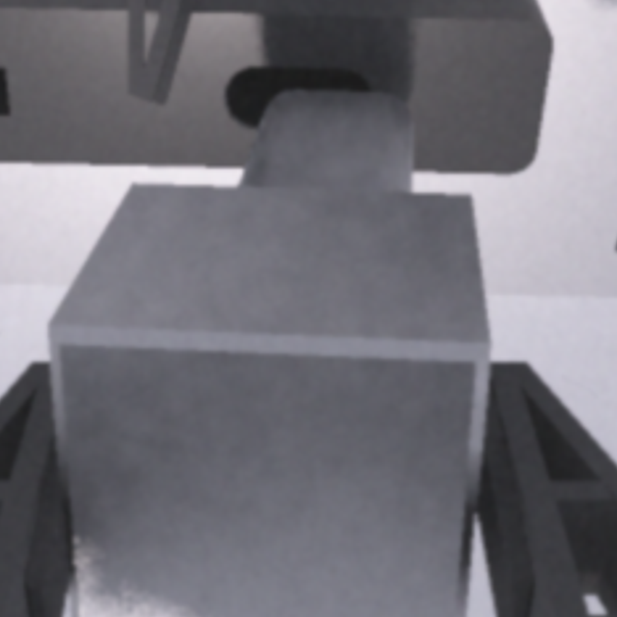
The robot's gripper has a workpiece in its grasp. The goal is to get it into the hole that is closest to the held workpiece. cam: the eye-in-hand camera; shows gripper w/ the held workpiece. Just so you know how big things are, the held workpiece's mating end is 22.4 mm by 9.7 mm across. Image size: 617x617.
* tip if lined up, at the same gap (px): [299, 122]
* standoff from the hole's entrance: 8.3 mm
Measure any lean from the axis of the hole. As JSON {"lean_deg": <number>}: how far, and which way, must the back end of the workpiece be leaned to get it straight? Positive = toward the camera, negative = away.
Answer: {"lean_deg": -10.3}
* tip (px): [337, 123]
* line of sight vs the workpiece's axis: 15.3 degrees
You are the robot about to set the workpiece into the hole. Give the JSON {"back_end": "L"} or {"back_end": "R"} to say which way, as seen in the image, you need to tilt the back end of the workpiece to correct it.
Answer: {"back_end": "R"}
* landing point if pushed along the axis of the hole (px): [335, 100]
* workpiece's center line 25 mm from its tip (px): [328, 173]
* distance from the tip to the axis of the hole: 5.8 mm
